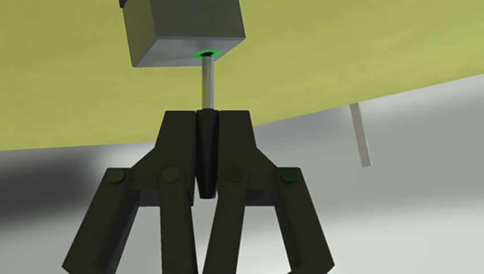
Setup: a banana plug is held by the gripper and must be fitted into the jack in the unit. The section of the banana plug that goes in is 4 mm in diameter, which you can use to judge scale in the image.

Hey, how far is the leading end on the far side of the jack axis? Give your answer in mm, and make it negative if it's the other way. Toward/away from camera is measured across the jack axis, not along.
1.3

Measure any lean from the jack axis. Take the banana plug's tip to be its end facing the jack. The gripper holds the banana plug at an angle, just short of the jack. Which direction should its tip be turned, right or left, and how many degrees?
Left, 10 degrees

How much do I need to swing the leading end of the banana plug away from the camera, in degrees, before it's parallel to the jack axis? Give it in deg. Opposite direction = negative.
1

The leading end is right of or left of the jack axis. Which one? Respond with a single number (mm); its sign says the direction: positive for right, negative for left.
0.2

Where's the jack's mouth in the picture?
(206, 54)

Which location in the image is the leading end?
(208, 56)

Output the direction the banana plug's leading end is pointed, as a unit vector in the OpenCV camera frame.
[0.00, -1.00, 0.06]

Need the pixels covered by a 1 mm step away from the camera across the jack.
0.9

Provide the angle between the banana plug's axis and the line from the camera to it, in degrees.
74 deg

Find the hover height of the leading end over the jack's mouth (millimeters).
0.4 mm

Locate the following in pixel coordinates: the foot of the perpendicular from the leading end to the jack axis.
(207, 55)

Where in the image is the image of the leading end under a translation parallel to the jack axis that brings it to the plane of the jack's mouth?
(207, 55)

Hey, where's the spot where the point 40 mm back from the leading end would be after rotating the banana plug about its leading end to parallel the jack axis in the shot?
(229, 176)
